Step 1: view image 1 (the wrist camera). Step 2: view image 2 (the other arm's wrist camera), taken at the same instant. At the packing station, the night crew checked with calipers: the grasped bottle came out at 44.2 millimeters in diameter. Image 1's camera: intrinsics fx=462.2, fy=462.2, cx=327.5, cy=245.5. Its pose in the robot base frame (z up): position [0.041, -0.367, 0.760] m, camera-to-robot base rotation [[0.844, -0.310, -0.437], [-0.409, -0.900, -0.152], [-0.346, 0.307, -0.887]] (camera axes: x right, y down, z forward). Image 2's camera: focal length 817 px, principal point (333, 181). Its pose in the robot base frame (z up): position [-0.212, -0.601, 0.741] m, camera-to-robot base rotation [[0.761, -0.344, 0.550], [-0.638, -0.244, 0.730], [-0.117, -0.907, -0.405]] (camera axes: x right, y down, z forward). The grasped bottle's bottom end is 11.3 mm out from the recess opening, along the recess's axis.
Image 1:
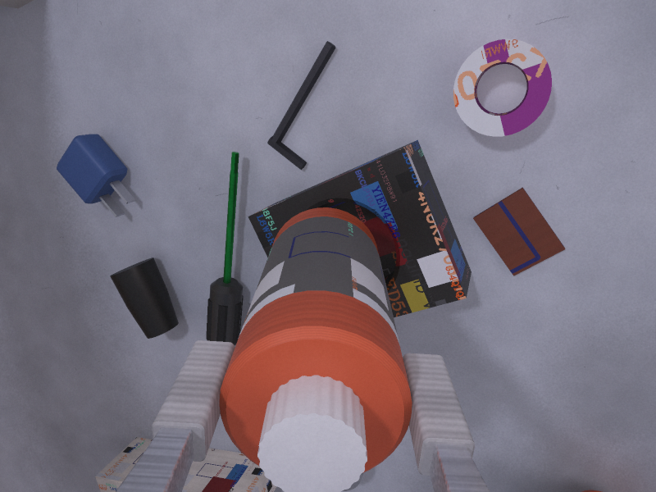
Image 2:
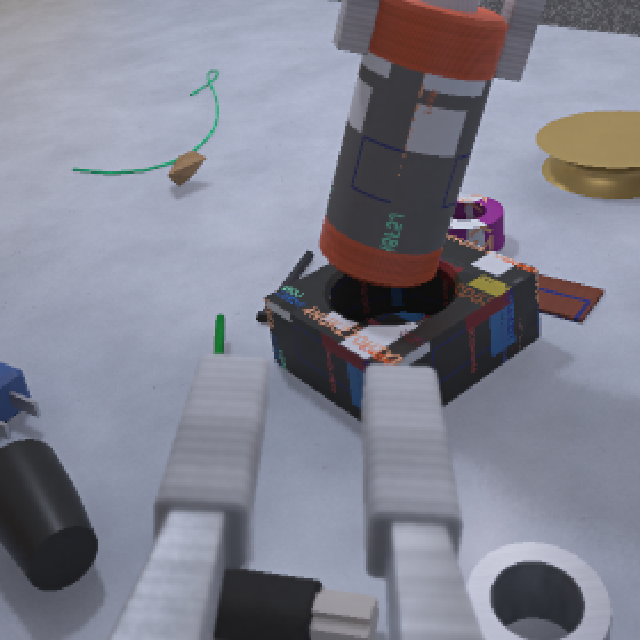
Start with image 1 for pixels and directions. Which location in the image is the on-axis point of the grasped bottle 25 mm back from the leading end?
(323, 282)
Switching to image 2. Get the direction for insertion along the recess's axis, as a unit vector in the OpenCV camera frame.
[0.12, 0.91, 0.41]
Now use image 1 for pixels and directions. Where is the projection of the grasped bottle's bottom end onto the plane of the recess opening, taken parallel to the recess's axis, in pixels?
(333, 248)
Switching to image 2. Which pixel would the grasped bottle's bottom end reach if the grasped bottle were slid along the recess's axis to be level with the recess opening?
(379, 285)
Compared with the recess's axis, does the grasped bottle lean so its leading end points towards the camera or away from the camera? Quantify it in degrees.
3° towards
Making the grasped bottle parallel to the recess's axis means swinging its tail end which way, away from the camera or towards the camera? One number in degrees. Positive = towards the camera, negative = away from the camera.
3
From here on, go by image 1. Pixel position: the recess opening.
(342, 254)
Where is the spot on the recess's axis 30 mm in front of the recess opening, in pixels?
(317, 280)
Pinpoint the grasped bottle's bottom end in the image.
(324, 257)
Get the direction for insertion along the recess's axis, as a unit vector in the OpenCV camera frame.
[0.35, -0.31, 0.89]
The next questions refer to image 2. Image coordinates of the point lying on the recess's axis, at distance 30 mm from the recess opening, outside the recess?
(384, 214)
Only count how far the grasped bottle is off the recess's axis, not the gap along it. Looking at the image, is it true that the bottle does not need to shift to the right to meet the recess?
No
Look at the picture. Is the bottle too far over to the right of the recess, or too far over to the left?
left
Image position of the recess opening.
(391, 286)
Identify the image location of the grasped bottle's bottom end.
(376, 259)
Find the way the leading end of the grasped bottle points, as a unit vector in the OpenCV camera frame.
[-0.21, 0.91, 0.35]
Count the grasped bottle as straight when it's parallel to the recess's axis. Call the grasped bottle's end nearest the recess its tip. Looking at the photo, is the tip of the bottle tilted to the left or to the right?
To the left.
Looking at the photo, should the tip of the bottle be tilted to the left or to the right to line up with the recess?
To the right.
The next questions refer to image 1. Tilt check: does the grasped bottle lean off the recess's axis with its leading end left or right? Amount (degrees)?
19° left
